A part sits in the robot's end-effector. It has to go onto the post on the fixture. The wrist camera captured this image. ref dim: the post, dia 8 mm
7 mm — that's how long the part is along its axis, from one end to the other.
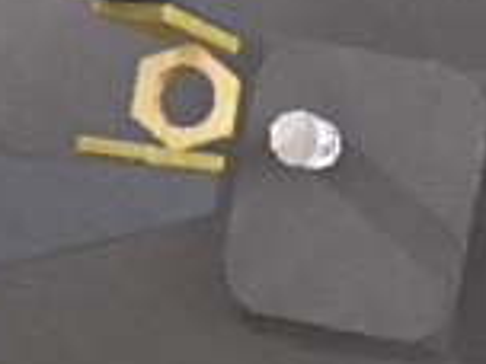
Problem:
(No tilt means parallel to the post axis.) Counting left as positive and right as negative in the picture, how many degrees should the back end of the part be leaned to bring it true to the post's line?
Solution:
10°

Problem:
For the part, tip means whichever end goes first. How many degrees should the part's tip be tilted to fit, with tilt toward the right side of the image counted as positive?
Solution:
10°

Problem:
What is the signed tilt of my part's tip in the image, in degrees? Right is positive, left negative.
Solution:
-10°

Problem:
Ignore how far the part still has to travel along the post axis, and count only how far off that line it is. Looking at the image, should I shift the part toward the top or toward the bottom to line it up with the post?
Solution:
Shift it toward the bottom of the image.

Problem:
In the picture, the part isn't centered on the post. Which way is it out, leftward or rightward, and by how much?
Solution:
Leftward, 13.5 mm
